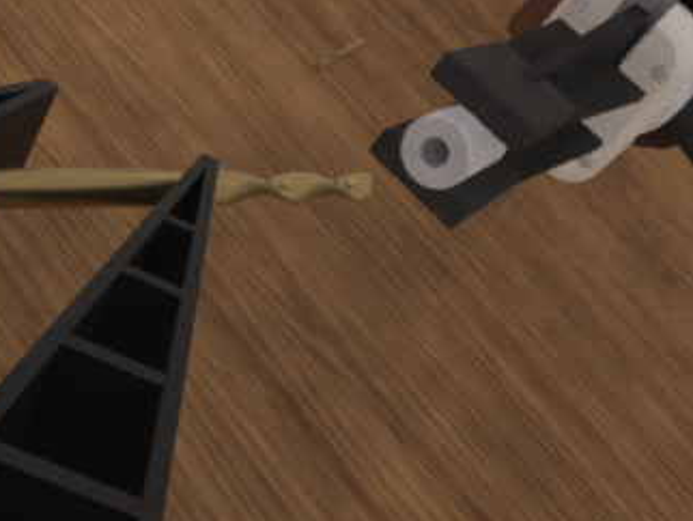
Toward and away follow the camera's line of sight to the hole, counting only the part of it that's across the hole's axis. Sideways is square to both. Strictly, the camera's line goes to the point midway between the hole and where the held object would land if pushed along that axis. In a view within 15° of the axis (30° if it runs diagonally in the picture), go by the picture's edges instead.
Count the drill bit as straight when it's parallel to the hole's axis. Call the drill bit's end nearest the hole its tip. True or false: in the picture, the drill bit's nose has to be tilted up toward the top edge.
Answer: True
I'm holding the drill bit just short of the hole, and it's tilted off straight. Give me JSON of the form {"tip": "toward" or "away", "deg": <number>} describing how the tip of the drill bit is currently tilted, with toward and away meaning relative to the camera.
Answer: {"tip": "toward", "deg": 19}
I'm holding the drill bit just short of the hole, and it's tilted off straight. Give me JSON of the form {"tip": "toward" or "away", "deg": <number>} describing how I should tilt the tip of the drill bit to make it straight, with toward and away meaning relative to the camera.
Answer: {"tip": "away", "deg": 19}
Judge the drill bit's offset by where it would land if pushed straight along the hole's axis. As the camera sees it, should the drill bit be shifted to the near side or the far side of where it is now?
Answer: the near side
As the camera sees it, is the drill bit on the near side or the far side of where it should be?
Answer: the far side
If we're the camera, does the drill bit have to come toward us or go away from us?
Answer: toward us
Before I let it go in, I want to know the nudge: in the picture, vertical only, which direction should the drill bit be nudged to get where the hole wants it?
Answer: Up
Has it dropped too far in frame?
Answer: Yes
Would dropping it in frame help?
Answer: No
